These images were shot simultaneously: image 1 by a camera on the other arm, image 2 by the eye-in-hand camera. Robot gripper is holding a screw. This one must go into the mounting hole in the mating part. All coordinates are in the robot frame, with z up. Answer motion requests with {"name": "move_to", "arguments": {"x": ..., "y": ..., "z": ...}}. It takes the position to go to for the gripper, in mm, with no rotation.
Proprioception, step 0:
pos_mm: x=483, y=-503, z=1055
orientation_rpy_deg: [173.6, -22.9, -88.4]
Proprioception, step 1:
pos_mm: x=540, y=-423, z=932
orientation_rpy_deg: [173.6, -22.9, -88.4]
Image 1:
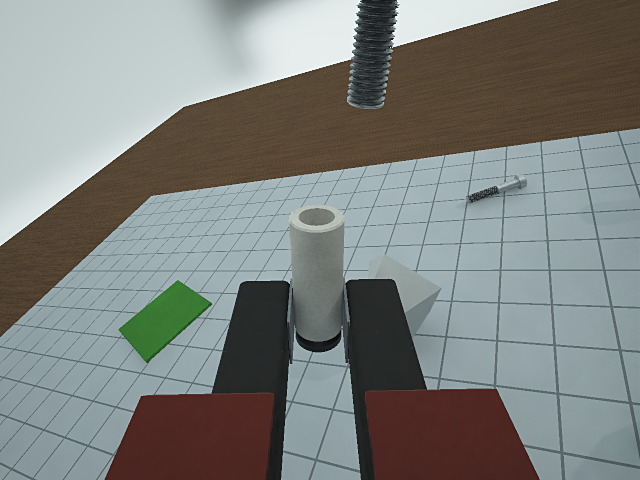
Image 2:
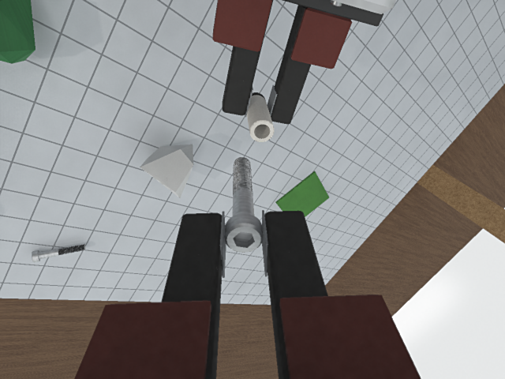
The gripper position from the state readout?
x=540, y=-423, z=932
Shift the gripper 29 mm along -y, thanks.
{"name": "move_to", "arguments": {"x": 540, "y": -452, "z": 932}}
